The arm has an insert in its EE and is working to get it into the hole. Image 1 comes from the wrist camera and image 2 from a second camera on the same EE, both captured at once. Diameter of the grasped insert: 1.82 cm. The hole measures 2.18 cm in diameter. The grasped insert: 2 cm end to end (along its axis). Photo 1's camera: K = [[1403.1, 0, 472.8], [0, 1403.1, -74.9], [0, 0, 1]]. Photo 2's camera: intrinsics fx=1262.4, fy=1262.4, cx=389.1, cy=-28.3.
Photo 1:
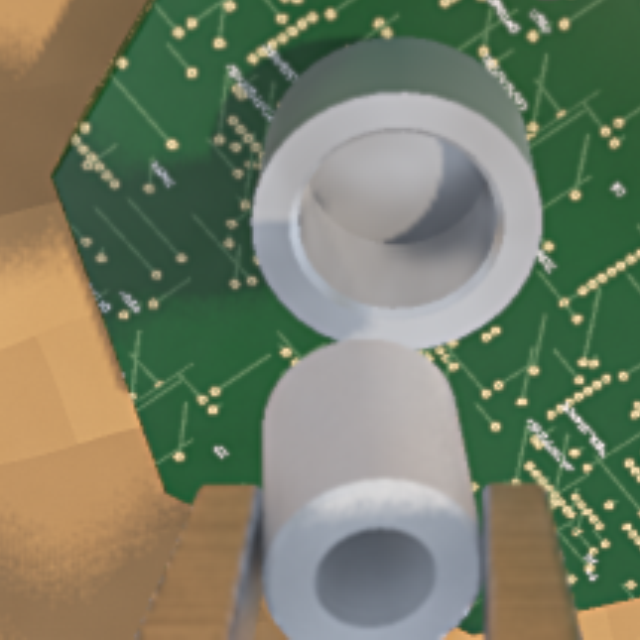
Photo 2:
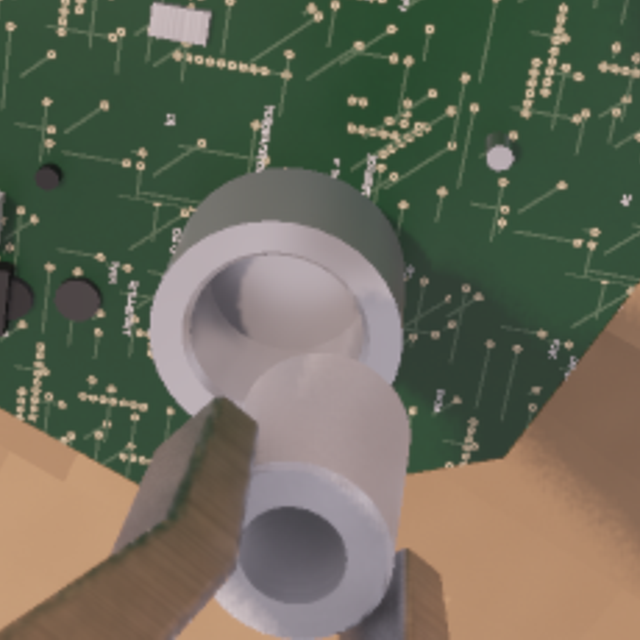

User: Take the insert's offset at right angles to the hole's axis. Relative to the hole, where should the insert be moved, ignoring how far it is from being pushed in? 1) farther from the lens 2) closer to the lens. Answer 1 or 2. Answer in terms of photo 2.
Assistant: 1

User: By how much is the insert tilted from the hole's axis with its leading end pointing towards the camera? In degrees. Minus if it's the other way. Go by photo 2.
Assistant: -3

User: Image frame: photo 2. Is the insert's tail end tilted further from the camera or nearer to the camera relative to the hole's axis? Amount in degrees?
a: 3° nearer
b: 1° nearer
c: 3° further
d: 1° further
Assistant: a

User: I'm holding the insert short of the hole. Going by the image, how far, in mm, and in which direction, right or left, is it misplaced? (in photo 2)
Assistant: 8 mm, right

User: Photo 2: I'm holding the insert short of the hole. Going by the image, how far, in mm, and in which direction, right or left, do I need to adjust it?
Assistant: 8 mm, left

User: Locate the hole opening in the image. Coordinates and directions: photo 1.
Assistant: (397, 226)

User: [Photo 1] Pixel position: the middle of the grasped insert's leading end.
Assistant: (360, 422)

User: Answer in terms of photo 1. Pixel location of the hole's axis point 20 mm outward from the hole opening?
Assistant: (398, 330)

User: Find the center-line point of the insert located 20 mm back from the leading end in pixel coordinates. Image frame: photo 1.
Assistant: (375, 577)

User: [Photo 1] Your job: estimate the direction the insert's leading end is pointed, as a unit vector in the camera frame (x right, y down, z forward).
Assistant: [-0.14, -0.29, 0.95]

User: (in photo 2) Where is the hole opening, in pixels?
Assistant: (275, 337)

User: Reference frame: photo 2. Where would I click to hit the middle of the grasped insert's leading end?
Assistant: (324, 432)

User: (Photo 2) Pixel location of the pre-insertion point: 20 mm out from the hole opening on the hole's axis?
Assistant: (252, 436)

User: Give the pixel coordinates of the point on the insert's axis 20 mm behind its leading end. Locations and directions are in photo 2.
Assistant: (292, 554)

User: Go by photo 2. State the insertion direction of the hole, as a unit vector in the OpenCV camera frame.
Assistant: [0.04, -0.26, 0.97]

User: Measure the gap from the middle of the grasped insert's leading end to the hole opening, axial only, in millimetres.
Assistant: 23 mm

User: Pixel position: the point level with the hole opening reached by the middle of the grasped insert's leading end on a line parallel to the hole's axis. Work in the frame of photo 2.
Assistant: (340, 318)

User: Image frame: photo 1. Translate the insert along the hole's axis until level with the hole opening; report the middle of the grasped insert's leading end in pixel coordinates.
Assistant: (365, 289)

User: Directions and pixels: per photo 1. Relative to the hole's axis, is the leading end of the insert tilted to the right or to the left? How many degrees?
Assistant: Left, 5°

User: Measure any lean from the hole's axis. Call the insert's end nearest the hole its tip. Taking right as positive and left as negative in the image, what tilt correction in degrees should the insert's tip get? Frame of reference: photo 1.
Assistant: 5°

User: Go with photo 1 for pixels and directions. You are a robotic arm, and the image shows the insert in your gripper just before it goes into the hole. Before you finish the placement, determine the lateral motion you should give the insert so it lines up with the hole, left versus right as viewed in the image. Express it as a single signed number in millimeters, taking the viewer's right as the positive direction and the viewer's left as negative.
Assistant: +3 mm
